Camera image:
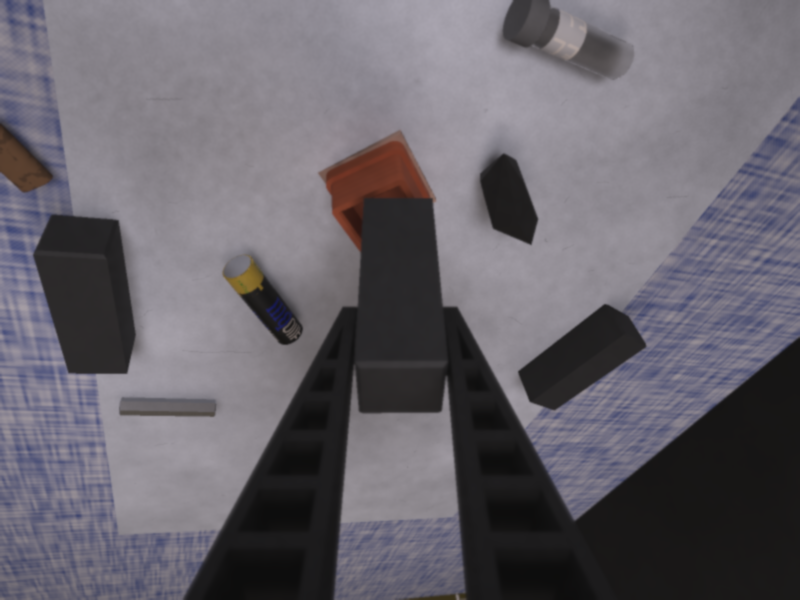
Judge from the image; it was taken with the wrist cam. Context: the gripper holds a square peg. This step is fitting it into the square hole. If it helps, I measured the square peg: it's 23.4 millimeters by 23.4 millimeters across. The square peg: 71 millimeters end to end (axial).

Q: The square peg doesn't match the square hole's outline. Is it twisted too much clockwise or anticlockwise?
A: clockwise

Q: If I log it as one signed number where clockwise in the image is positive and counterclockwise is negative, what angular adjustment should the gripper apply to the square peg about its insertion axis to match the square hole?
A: -25°

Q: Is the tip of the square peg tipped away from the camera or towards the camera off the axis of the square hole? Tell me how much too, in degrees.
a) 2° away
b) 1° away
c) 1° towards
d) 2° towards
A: a

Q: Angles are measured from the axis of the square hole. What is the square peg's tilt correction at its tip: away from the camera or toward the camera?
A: The tip needs 2° toward the camera.

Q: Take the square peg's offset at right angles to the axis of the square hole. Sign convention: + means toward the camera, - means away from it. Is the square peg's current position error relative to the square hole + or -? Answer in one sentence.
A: The error is +.

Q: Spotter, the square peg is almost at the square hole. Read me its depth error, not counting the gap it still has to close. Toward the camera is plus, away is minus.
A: +8 mm

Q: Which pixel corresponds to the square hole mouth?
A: (383, 222)

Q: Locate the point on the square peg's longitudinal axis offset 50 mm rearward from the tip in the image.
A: (399, 330)

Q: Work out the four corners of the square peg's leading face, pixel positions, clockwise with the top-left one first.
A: (367, 199), (428, 199), (426, 245), (369, 245)

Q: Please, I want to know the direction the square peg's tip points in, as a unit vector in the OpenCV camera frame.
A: [-0.01, -0.72, 0.69]

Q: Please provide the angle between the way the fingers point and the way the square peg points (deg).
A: 10°

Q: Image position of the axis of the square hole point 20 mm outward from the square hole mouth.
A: (388, 258)

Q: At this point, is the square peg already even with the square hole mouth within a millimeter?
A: no

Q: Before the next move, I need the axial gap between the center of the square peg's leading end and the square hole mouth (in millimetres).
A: 12 mm

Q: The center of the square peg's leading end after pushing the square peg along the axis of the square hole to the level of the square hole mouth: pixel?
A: (394, 203)

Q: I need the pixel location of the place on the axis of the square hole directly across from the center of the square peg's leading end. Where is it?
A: (386, 242)
